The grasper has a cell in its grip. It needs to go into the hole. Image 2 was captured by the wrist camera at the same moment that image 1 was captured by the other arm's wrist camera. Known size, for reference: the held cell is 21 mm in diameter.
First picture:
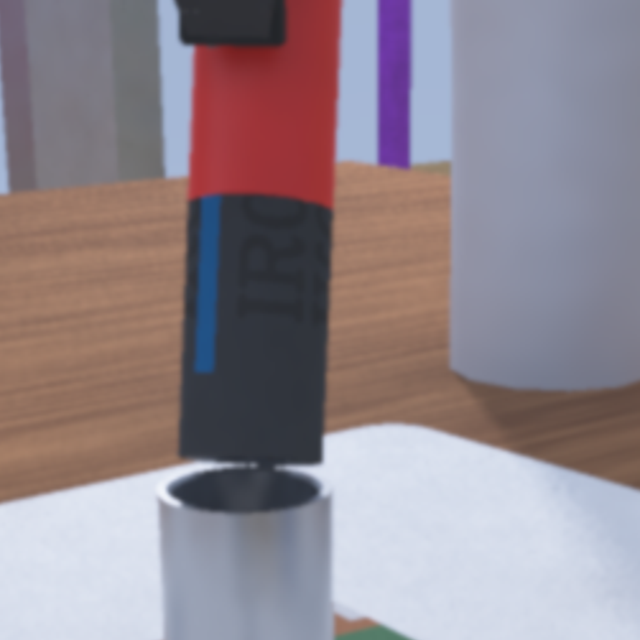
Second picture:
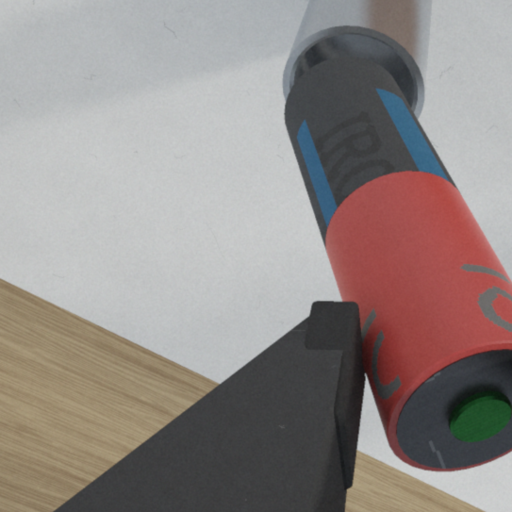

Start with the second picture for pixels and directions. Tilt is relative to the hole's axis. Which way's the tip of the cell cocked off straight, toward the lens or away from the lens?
Away
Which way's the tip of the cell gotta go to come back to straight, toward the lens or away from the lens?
Toward
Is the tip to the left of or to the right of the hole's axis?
left
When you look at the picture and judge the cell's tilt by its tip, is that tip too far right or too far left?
The tip is too far left.
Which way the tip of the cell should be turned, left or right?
It should be turned to the right.
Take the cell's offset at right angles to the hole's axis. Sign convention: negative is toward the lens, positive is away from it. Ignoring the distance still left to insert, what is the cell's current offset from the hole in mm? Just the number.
1.7
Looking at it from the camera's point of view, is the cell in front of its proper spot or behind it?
behind
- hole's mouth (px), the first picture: (244, 487)
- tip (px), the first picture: (250, 462)
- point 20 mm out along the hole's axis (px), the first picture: (240, 352)
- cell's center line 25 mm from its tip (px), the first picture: (257, 288)
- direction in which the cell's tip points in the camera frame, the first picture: [-0.04, 1.00, 0.05]
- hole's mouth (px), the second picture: (353, 91)
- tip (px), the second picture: (343, 110)
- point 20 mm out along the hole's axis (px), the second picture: (340, 153)
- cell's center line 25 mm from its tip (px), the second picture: (378, 188)
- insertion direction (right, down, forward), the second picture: [0.01, -0.62, 0.79]
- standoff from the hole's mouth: 4.3 mm
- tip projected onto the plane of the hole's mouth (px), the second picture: (346, 98)
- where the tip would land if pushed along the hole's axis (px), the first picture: (251, 490)
